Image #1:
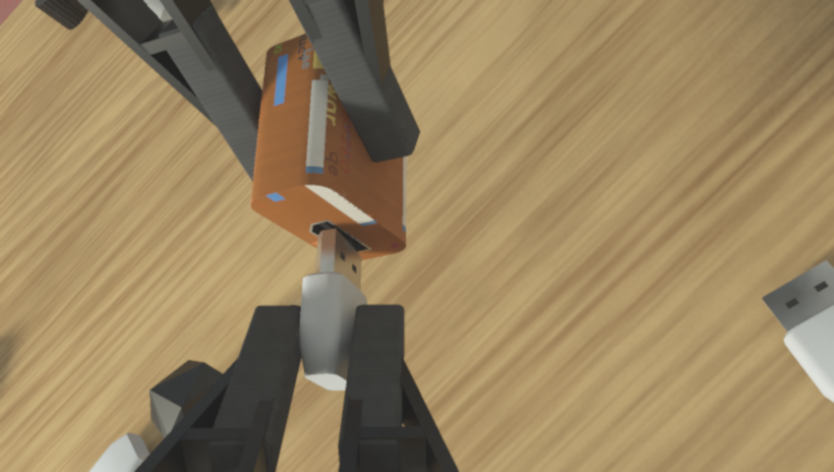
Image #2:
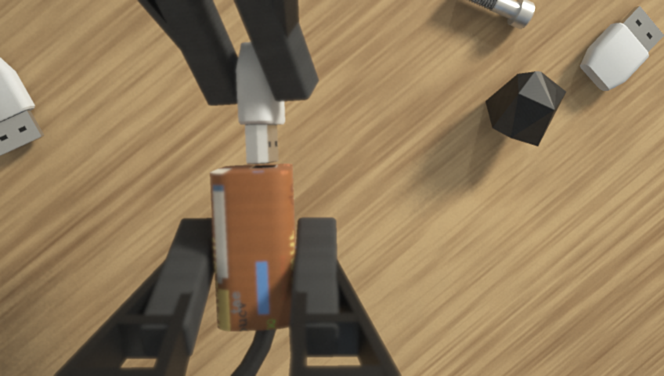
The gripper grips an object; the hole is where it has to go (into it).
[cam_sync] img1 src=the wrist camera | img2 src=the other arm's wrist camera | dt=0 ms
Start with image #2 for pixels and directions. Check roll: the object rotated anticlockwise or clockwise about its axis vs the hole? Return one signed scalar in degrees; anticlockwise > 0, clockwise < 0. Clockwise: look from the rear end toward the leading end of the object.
-12

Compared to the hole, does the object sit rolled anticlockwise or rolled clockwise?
clockwise

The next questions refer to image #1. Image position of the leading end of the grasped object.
(338, 243)

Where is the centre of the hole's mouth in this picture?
(337, 238)

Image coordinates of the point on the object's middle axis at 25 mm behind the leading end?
(332, 371)

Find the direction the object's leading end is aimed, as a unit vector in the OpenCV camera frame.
[0.00, -0.91, 0.41]

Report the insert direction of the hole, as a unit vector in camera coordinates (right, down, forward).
[-0.01, -0.91, 0.41]

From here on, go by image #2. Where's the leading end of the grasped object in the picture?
(264, 162)

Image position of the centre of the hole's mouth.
(264, 166)

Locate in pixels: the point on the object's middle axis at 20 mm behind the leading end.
(260, 76)

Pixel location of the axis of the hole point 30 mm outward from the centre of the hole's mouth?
(259, 37)

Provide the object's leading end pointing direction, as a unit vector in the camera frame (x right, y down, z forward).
[0.03, 1.00, 0.09]

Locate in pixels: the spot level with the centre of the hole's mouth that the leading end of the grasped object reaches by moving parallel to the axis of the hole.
(264, 166)

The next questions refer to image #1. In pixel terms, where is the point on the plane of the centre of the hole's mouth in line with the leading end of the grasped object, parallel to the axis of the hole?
(338, 238)

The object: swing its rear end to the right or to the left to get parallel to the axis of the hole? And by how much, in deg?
0°
